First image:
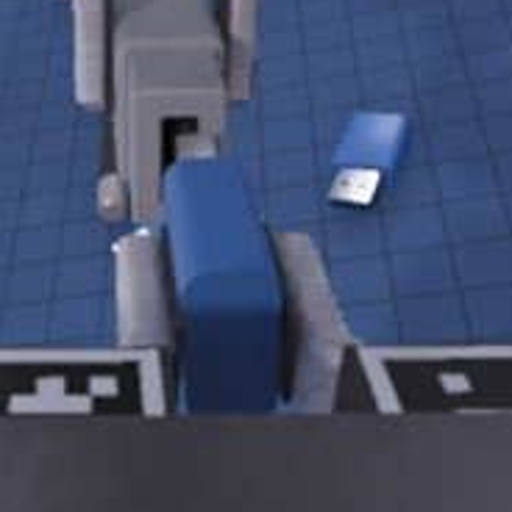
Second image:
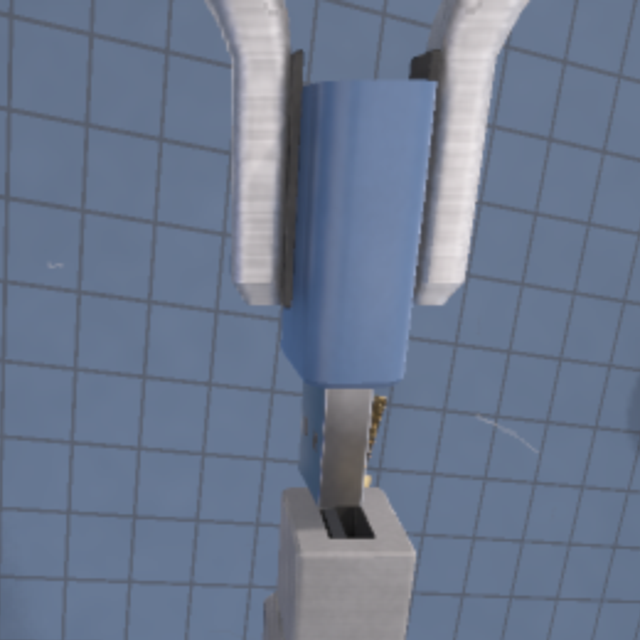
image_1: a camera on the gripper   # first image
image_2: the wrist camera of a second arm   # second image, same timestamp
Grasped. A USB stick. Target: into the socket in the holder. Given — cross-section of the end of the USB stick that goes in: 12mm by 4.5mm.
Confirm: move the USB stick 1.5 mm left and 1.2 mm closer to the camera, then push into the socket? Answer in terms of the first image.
Not yet. Twist the USB stick 3° clockwise, as seen from its back end. Then make that move, and slide it straight in.

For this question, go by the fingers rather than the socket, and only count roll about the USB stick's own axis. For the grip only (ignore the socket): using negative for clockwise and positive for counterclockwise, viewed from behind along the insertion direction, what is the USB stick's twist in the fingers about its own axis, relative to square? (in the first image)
5°
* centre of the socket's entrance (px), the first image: (178, 160)
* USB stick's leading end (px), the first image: (194, 177)
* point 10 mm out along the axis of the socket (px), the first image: (186, 200)
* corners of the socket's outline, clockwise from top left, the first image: (160, 117), (199, 115), (196, 202), (159, 203)
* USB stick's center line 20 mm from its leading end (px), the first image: (213, 267)
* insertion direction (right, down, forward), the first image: [-0.01, -0.53, 0.85]
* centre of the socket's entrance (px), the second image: (343, 516)
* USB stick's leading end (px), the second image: (328, 488)
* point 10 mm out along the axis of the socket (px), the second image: (352, 419)
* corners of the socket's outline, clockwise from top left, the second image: (314, 496), (357, 496), (376, 539), (329, 539)
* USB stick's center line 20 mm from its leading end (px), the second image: (344, 275)
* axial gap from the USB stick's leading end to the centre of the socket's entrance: 2.8 mm
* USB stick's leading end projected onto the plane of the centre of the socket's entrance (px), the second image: (326, 513)
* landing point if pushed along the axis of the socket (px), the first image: (192, 166)
